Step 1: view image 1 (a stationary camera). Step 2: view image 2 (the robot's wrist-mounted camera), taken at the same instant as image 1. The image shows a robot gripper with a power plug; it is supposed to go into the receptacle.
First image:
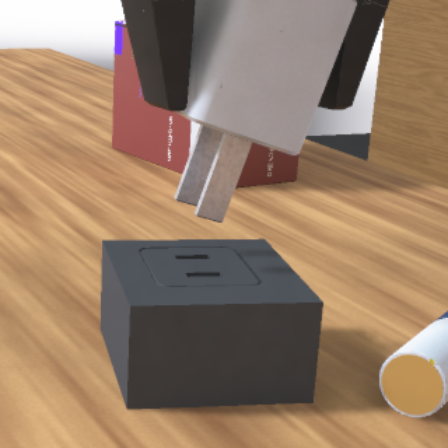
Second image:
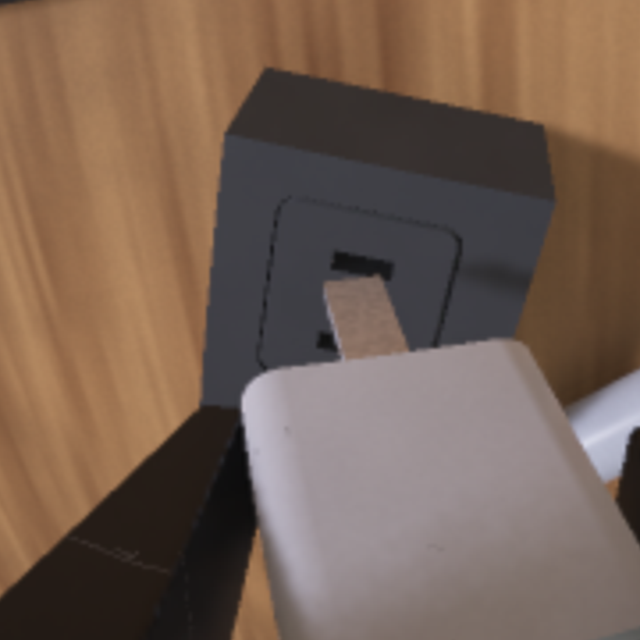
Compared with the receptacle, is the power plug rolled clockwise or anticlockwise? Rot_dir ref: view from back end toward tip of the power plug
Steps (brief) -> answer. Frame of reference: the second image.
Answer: Across its tip, its midline runs from (324, 331) to (379, 325)
Matched to the receptacle, that would run from (324, 328) to (378, 328)
So it's rolled about 10° anticlockwise
Answer: anticlockwise
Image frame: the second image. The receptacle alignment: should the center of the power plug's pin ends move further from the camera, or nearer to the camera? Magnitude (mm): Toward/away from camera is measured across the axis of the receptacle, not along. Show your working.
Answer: The second image: tip at (351, 328), receptacle at (354, 307)
The first image: tip at (197, 211), receptacle at (198, 265)
Let g be the gap along the axis, d the offset away from the second image's camera, and s the offset to the right in the second image
s ≈ 0.2 mm
In the second image it looks 2.4 mm out along the axis: 0.59 g + 0.81 d = 2.4
In the first image it looks 11.9 mm out along the axis: 0.95 g - 0.29 d + 0.06 s = 11.9
Solving: g = 11.0 mm, d = -5.0 mm
Answer: further, 5.0 mm
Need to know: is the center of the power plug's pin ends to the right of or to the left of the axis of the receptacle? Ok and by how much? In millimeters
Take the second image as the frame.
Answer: right, 0.2 mm
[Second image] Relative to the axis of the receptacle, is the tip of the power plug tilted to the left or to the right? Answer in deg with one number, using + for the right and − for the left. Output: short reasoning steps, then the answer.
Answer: Tip at (351, 328)
30 mm back along its center line: (418, 532)
If it were straight, that would be at (310, 532)
The difference has a component of 106.4 px to the right
At about 11.6 px/mm, that's 106.4 / 11.6 = 9.2 mm
Its back end leans asin(9.2 / 30) = 18° that way, so its tip points to the left
Answer: -18
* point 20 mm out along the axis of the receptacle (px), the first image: (203, 175)
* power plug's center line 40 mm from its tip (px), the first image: (262, 32)
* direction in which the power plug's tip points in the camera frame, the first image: [-0.33, 0.90, 0.27]
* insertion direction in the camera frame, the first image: [-0.04, 0.93, 0.37]
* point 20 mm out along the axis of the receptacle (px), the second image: (331, 413)
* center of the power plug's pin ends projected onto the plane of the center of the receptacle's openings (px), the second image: (362, 275)
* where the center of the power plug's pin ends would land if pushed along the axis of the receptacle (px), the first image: (194, 258)
